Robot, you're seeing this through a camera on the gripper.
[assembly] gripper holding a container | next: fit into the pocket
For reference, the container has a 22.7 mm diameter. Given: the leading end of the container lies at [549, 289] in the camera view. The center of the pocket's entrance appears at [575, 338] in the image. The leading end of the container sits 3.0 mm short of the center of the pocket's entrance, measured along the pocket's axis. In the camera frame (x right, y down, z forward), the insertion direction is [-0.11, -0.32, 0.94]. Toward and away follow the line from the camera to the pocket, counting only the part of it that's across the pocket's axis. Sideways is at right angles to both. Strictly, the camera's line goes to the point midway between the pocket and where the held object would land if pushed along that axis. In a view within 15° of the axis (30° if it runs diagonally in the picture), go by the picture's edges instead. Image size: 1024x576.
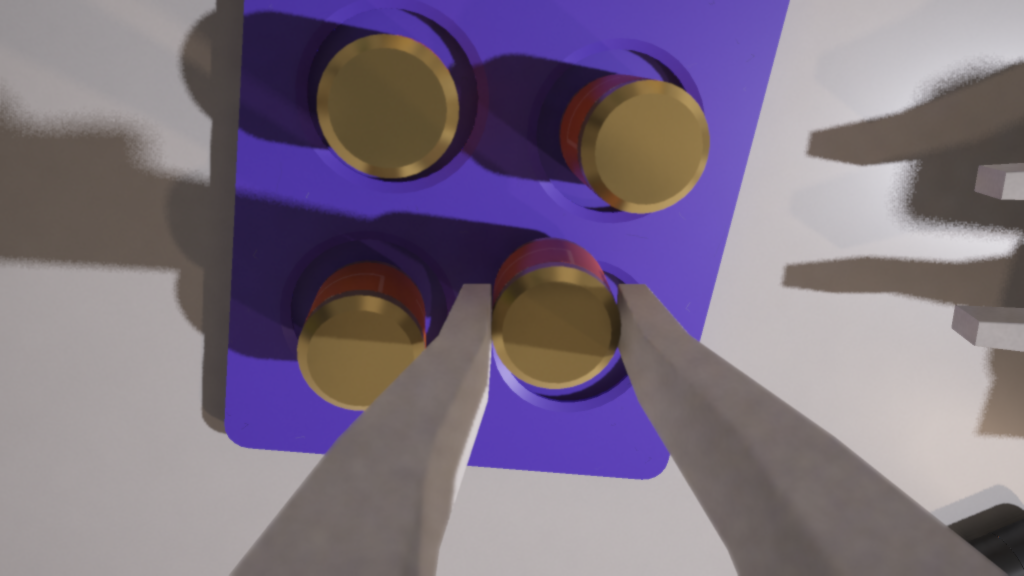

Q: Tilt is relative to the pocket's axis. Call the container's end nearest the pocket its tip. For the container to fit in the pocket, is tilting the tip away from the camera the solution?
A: No

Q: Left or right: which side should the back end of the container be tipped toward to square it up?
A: Right

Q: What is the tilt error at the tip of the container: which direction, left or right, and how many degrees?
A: Right, 5°

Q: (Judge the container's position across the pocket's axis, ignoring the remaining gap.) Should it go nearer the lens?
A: No
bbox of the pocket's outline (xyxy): [501, 267, 646, 404]
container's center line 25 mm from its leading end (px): [556, 332]
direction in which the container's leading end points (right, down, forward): [0.00, -0.29, 0.96]
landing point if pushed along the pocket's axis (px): [547, 284]
